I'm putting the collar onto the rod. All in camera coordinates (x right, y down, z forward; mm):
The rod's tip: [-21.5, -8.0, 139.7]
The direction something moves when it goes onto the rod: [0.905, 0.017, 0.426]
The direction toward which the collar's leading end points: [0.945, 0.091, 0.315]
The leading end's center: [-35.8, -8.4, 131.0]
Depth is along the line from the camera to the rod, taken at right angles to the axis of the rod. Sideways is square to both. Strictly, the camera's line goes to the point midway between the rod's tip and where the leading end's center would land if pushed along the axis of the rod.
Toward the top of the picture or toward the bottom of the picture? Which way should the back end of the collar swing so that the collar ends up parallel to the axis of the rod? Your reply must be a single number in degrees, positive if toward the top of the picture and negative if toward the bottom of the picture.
-4
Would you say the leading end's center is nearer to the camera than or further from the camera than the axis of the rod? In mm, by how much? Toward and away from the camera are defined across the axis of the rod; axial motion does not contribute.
1.8 mm nearer
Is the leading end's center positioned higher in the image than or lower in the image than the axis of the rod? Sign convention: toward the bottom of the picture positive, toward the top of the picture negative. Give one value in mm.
-0.2
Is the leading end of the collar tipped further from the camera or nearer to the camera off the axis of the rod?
Nearer
